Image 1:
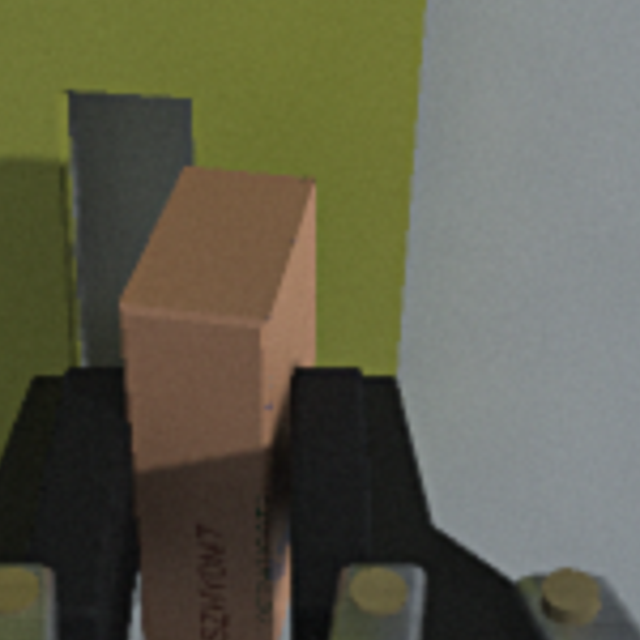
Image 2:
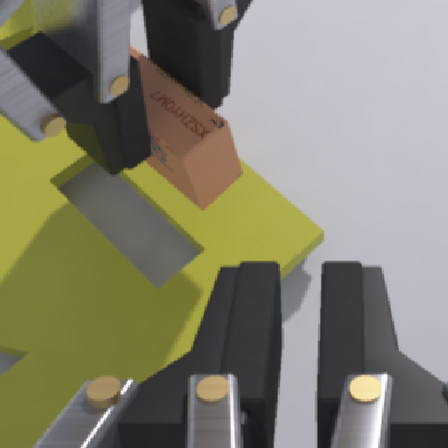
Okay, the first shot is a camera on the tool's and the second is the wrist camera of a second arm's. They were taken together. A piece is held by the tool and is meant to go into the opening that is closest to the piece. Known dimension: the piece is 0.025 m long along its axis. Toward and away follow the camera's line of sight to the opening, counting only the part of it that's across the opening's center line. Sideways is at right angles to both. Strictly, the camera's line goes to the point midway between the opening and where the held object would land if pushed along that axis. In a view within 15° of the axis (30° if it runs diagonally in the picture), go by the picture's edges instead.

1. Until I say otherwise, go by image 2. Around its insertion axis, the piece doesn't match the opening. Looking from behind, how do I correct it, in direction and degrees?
Clockwise by 2°
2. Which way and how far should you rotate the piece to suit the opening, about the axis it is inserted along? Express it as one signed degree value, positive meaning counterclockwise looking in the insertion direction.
-2°
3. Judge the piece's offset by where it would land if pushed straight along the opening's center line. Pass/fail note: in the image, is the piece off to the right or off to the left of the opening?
Off to the right
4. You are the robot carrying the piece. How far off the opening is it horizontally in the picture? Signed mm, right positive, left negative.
+14.2 mm
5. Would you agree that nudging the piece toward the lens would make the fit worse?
No
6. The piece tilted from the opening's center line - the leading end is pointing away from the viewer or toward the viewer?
Away
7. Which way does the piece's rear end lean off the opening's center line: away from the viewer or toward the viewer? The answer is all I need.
Toward
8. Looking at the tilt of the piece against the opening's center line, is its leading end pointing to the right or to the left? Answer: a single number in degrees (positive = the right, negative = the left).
5
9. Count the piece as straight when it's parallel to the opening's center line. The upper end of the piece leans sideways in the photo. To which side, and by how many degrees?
Left, 5°
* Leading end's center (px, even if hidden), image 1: (254, 339)
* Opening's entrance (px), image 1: (129, 261)
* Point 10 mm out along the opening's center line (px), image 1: (112, 313)
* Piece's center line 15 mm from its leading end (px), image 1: (223, 430)
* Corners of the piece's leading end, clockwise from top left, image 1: (192, 168), (311, 179), (309, 491), (204, 478)
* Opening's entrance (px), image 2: (125, 214)
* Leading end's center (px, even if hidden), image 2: (165, 144)
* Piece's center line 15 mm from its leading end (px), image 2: (151, 111)
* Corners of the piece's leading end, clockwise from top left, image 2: (93, 114), (129, 84), (240, 175), (203, 209)
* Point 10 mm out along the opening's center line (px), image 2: (118, 193)
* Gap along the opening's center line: 13.9 mm
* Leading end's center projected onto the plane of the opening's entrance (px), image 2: (172, 174)
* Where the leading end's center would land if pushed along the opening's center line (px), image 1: (267, 265)
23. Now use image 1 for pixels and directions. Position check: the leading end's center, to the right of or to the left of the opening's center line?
Right
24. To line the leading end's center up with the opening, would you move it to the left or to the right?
Left
